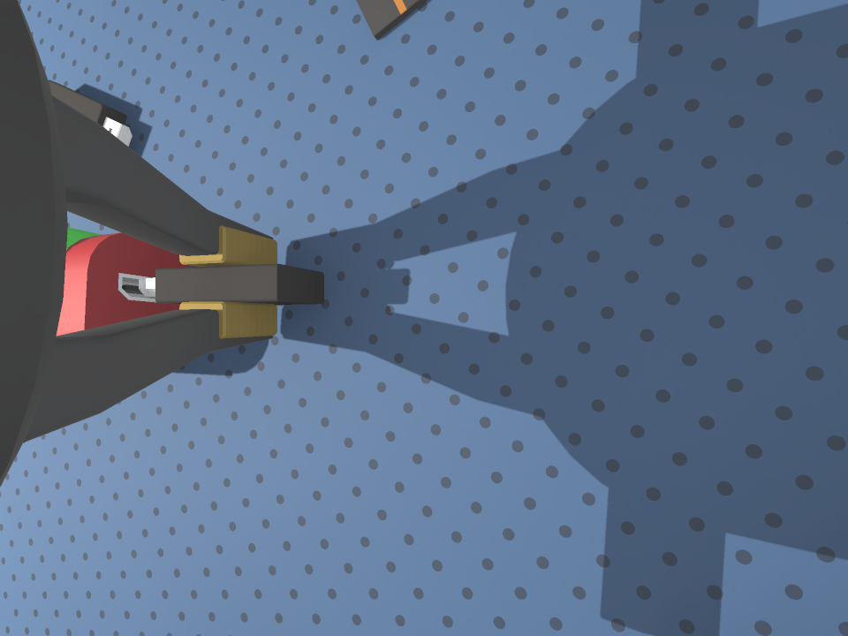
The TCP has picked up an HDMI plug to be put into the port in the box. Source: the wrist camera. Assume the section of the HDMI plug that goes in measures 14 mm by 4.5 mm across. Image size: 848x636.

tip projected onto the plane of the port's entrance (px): (147, 289)
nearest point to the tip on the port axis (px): (161, 288)
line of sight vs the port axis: 36.0 degrees
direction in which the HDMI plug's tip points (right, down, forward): [-0.96, 0.00, 0.29]
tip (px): (161, 289)
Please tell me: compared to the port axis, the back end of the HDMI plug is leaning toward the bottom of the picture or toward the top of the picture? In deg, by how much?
down, 1.0 degrees
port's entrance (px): (148, 289)
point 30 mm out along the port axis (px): (230, 285)
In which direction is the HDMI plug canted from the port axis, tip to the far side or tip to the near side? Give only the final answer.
near side
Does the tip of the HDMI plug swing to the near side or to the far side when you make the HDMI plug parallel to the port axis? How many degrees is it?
far side, 5.2 degrees
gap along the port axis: 5.2 mm
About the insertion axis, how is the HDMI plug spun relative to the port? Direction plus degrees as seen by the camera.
CCW 3.0°
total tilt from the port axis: 5.3 degrees
